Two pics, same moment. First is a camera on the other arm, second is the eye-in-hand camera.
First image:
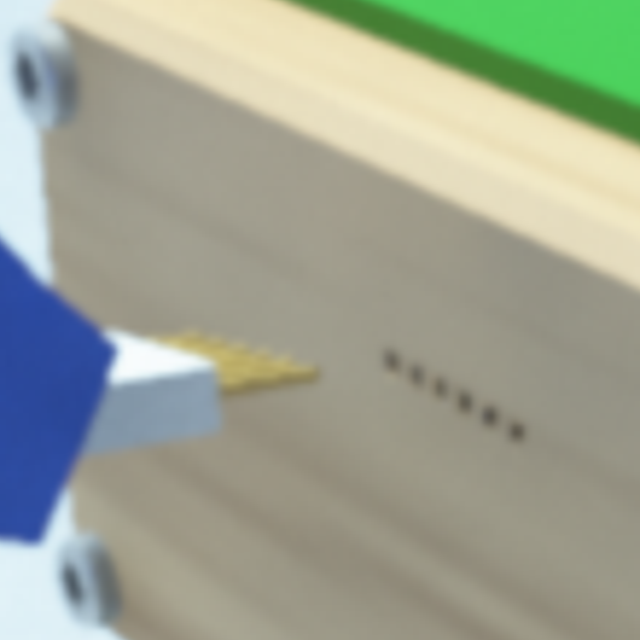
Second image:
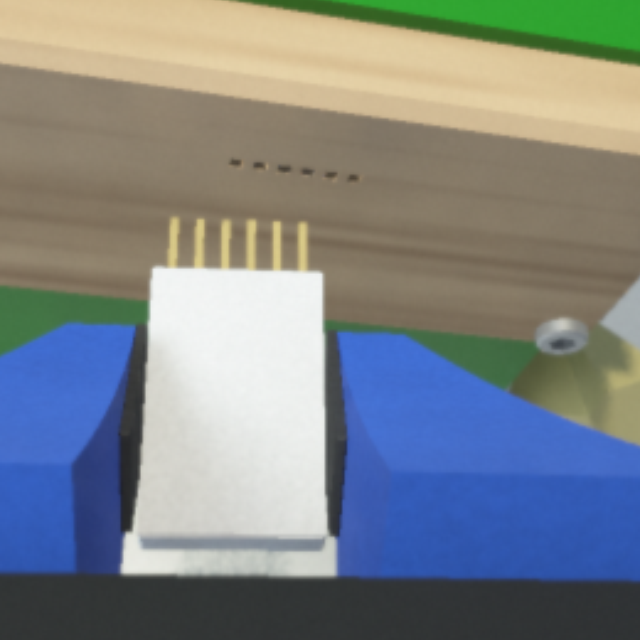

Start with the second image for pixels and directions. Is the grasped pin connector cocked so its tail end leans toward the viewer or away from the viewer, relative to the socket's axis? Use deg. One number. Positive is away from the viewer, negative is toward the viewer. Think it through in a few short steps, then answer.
Leading end at (238, 222)
30 mm back along its center line: (232, 499)
If it were straight, that would be at (229, 507)
The difference has a component of 7.3 px toward the viewer
At about 3.73 px/mm, that's 7.3 / 3.73 = 2.0 mm
Its tail end leans asin(2.0 / 30) = 4° that way, so its leading end points away from the viewer
=> -4
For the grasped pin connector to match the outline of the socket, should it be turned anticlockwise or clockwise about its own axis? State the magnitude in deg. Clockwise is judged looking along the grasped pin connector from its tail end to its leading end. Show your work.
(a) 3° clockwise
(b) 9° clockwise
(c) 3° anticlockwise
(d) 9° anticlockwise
Across its leading end, its midline runs from (170, 220) to (306, 224)
Matched to the socket, that would run from (171, 214) to (304, 230)
So it's rolled about 9° anticlockwise
=> b
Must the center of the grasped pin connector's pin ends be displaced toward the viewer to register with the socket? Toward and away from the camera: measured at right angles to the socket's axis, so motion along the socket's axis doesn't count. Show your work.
The second image: leading end at (238, 222), socket at (295, 171)
The first image: leading end at (257, 356), socket at (451, 397)
Let g be the gap along the axis, d the offset away from the second image's camera, and s the offset to the right in the second image
s ≈ -5.7 mm
In the second image it looks 5.2 mm out along the axis: 0.83 g + 0.55 d + 0.01 s = 5.2
In the first image it looks -4.7 mm across the axis (down is positive): 0.97 d + 0.25 s = -4.7
Solving: g = 8.6 mm, d = -3.4 mm
=> No
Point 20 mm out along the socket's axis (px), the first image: (125, 480)
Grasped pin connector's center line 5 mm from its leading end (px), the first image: (175, 370)
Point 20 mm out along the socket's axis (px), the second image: (294, 341)
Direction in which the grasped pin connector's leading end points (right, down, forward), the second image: [-0.03, -0.87, 0.50]
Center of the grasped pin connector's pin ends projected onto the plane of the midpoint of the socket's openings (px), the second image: (241, 151)
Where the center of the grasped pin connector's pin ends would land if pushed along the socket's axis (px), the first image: (390, 324)
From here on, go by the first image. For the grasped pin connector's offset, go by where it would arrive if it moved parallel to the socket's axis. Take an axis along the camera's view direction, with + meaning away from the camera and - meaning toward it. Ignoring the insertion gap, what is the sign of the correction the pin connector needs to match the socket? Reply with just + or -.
-
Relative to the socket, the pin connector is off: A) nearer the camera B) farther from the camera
B
